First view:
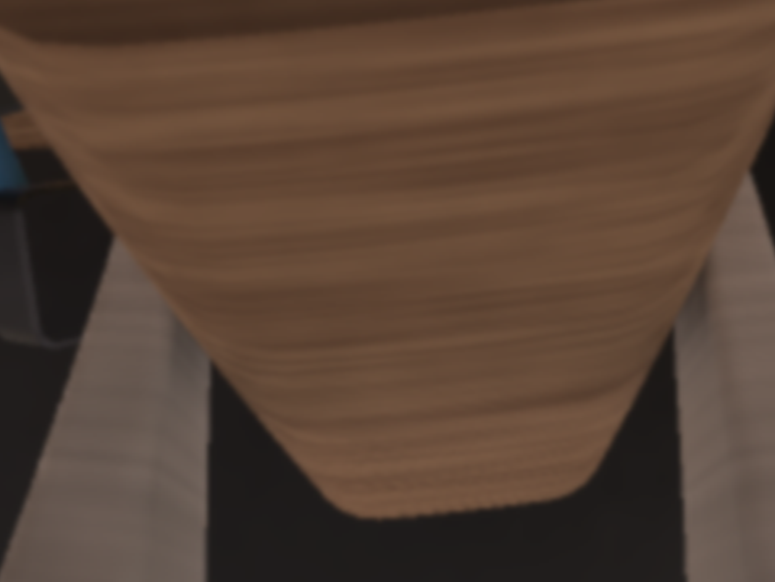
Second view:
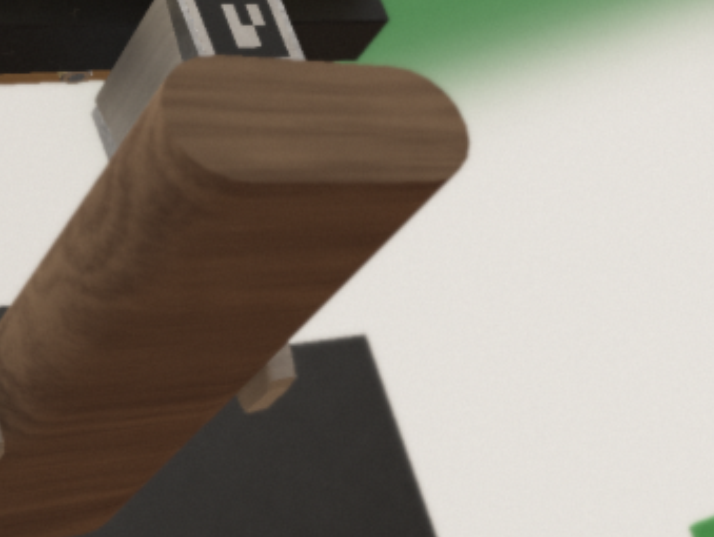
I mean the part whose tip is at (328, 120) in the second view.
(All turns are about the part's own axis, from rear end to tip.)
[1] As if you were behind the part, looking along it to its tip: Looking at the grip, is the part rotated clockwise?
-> No
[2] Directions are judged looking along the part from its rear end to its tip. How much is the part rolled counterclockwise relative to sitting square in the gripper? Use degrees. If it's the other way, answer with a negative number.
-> 5.4
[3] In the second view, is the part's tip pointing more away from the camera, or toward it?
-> Toward
